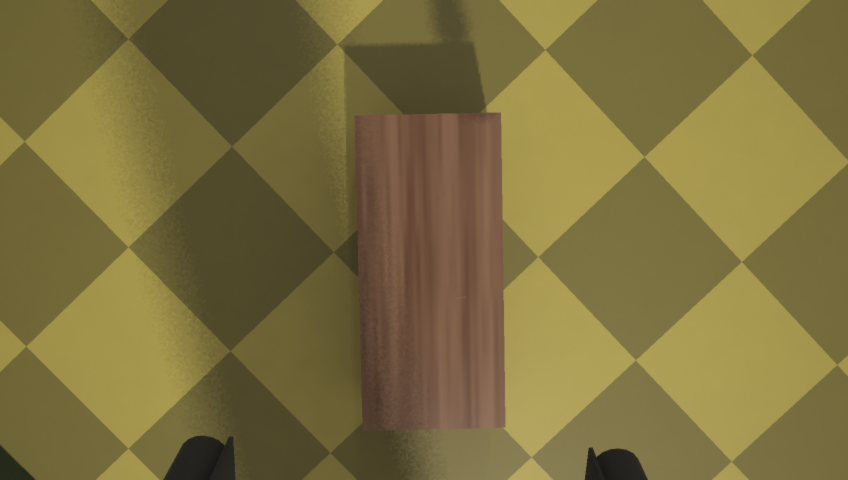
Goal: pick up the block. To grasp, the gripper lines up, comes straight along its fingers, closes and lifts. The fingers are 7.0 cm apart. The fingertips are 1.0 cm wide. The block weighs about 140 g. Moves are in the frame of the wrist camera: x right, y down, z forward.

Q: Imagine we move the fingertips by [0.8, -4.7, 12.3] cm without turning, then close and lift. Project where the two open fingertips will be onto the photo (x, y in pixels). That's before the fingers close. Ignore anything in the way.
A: [344, 229] and [533, 235]

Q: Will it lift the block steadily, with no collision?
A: Yes.
